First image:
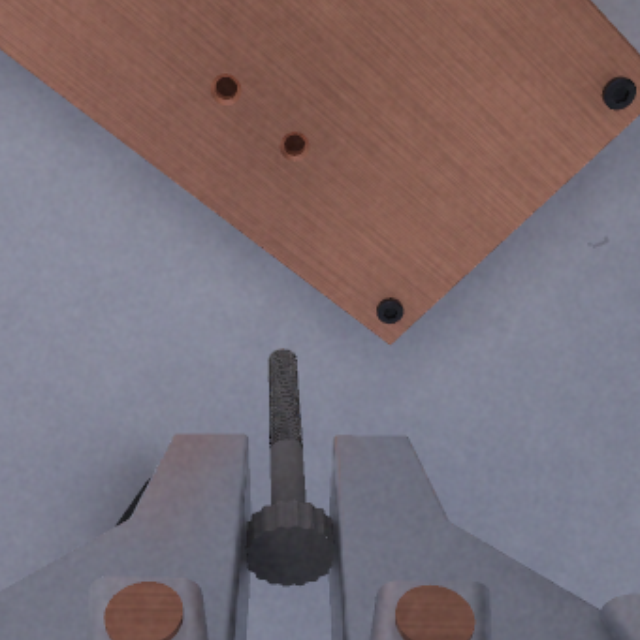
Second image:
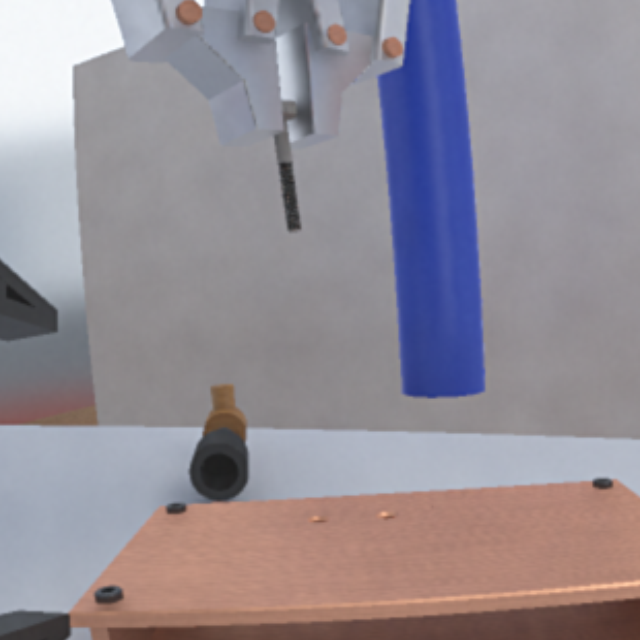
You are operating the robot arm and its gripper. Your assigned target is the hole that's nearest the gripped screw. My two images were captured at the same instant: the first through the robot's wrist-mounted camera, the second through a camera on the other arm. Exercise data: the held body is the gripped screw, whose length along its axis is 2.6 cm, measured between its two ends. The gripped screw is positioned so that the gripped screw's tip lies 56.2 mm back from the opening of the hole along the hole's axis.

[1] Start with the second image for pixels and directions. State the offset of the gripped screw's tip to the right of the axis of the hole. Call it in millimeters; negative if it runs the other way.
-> -0.8
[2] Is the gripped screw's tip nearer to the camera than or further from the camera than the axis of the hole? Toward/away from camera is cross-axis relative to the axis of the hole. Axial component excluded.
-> further
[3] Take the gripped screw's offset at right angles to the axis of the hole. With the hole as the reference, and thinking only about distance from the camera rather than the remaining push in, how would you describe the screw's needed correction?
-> Closer to the camera
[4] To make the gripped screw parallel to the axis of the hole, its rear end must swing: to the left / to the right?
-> right
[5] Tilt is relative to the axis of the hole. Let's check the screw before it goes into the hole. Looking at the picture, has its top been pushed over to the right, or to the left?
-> Left
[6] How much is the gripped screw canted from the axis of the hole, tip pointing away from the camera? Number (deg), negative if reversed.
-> -1.5
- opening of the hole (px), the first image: (294, 146)
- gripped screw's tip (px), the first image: (282, 359)
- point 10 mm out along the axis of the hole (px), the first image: (294, 169)
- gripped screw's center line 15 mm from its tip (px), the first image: (286, 462)
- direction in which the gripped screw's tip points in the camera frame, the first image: [-0.03, -0.61, 0.79]
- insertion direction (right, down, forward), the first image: [0.01, -0.57, 0.82]
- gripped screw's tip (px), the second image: (294, 231)
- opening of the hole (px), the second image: (319, 519)
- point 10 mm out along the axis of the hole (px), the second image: (315, 469)
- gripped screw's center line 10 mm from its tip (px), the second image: (287, 181)
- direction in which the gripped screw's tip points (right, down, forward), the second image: [0.13, 0.97, 0.21]
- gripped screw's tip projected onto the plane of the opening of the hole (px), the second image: (315, 515)
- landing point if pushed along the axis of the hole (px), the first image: (287, 164)
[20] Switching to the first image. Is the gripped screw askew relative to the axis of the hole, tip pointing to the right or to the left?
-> left
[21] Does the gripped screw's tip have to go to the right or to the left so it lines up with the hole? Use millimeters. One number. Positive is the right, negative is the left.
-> 1.1
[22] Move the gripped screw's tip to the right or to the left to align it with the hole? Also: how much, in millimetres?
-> 1.1 mm right
